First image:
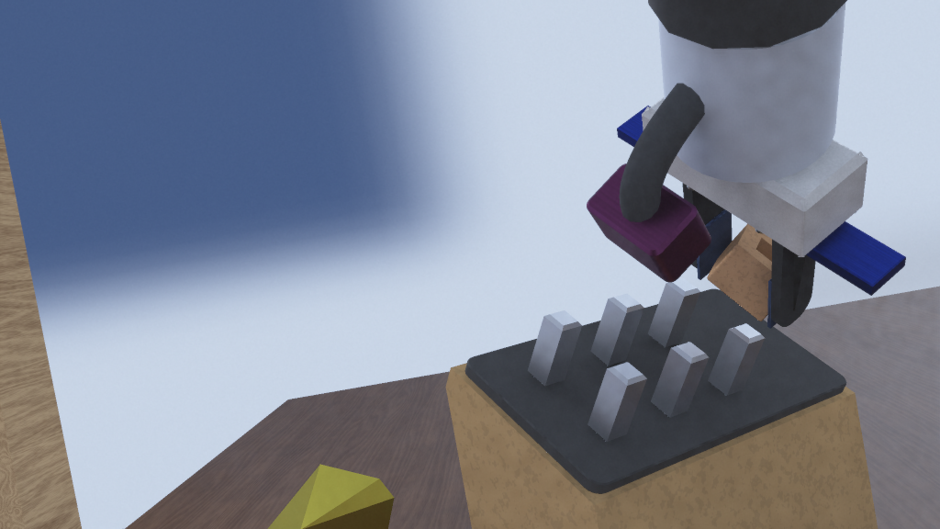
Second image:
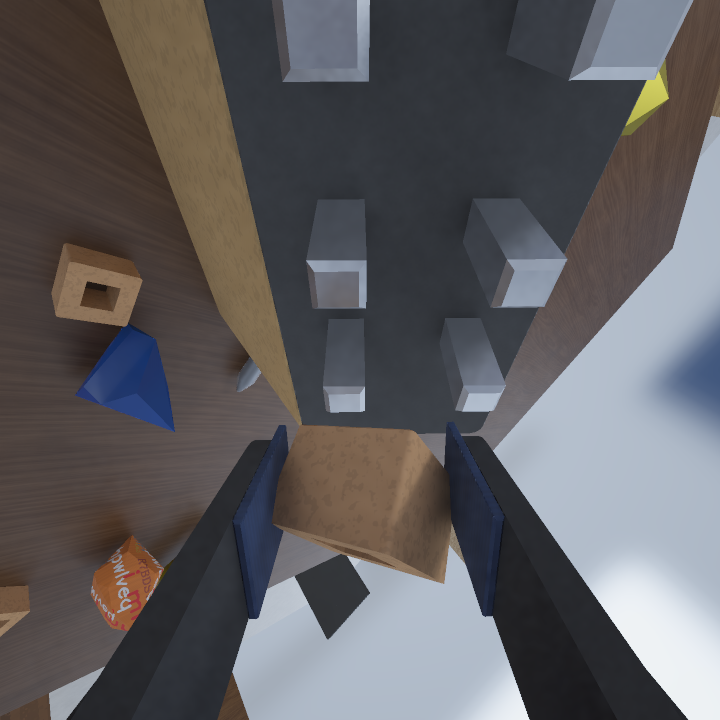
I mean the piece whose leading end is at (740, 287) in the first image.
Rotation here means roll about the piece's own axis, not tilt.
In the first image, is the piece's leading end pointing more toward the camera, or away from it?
away
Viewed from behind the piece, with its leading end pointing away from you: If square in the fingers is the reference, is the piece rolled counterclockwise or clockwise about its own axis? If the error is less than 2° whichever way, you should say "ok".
counterclockwise
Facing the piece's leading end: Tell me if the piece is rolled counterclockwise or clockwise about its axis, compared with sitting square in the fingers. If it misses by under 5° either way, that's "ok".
clockwise
